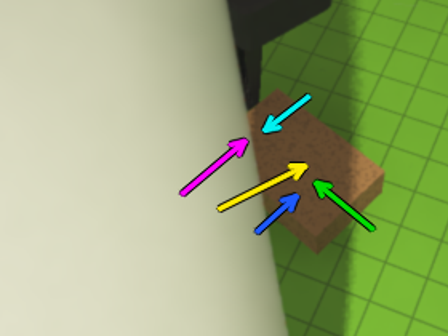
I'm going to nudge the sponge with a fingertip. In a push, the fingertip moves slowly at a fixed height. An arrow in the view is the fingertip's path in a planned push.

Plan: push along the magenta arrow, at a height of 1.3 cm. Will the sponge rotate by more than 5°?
Yes
